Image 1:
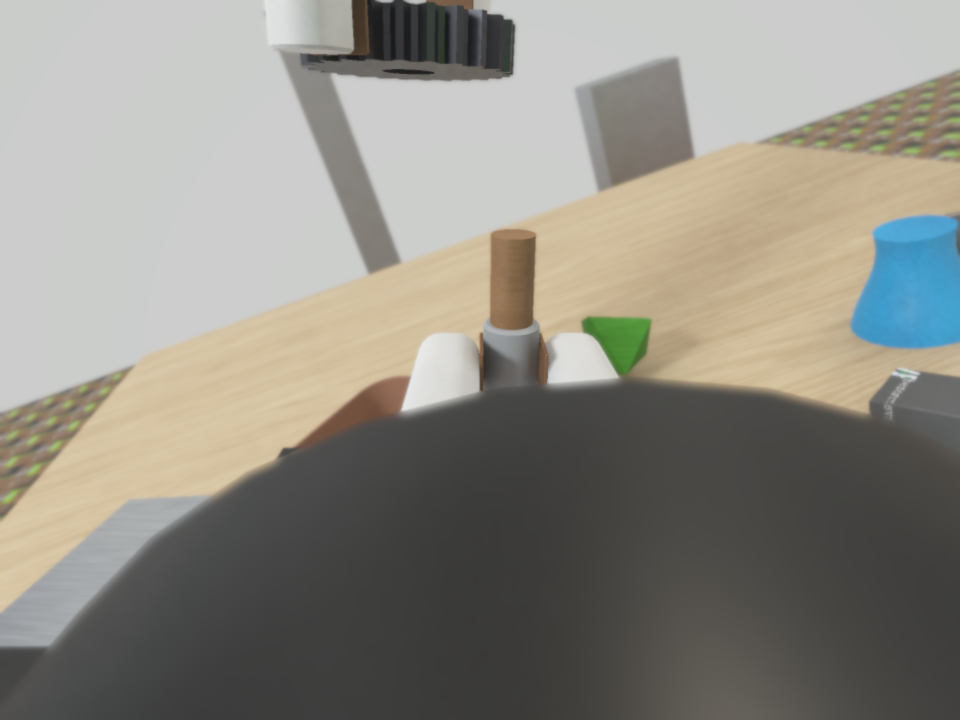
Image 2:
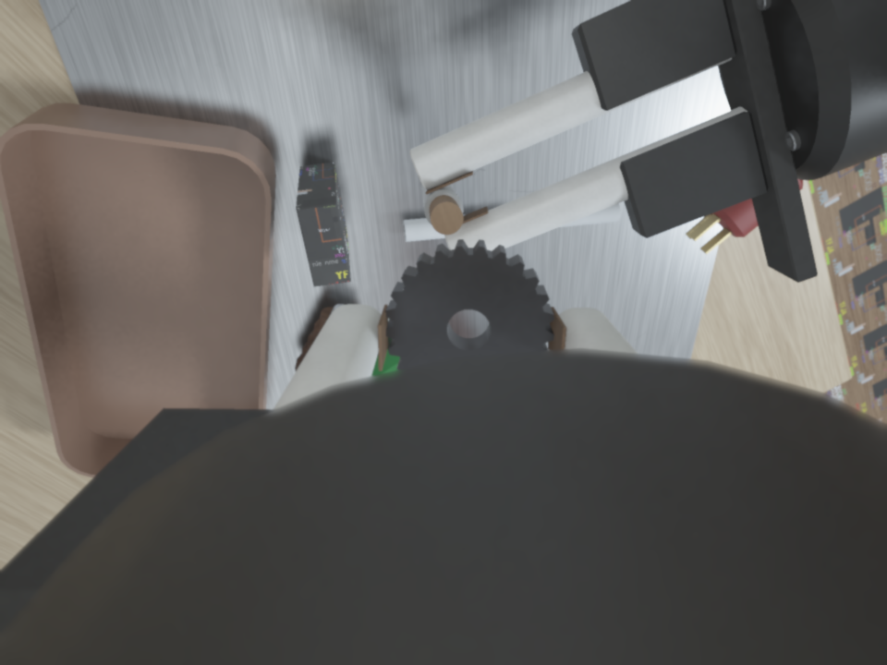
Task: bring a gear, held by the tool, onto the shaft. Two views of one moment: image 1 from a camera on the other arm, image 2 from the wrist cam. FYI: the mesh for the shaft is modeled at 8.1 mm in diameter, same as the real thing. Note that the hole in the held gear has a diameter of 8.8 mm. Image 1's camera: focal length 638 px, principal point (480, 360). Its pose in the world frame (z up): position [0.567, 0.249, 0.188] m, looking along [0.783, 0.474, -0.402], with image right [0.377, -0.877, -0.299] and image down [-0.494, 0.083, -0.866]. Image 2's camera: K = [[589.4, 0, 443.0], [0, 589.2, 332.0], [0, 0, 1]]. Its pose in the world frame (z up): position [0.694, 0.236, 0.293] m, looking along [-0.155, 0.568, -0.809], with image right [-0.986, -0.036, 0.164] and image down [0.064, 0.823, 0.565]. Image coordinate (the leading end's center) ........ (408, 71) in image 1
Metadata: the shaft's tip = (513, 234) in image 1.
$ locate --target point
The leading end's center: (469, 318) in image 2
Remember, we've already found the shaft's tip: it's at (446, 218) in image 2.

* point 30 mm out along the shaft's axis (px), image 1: (517, 45)
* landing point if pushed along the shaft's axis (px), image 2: (460, 288)
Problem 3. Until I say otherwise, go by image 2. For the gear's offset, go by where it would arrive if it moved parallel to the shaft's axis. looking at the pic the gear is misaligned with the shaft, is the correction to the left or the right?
to the left
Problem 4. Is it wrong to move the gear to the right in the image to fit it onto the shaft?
Yes
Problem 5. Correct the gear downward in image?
No
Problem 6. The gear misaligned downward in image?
Yes
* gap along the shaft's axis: 26.2 mm
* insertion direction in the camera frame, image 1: [0.00, 0.91, 0.42]
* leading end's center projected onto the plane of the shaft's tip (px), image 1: (415, 229)
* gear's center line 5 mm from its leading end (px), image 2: (468, 326)
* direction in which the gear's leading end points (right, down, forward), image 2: [0.05, -0.33, 0.94]
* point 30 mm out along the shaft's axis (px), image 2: (454, 239)
